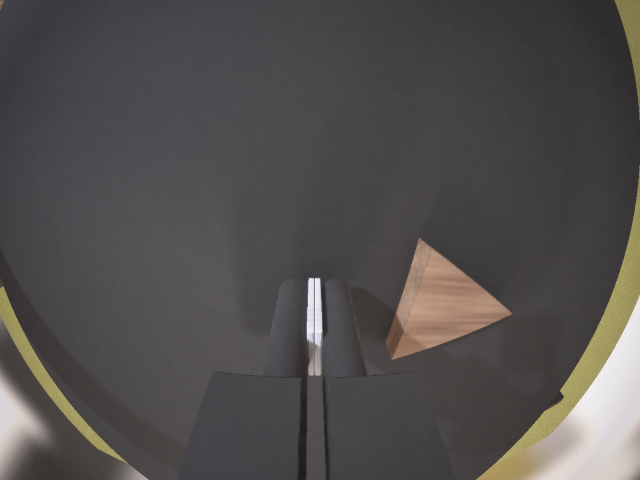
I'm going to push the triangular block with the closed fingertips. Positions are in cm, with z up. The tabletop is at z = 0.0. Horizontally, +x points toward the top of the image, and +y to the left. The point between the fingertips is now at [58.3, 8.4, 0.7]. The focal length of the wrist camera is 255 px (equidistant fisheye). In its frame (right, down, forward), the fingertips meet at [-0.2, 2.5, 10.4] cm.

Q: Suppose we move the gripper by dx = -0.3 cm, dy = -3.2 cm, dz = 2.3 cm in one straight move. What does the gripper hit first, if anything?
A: Nothing

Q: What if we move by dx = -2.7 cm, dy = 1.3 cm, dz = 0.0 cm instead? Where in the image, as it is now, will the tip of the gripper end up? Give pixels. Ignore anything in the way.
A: [288, 347]
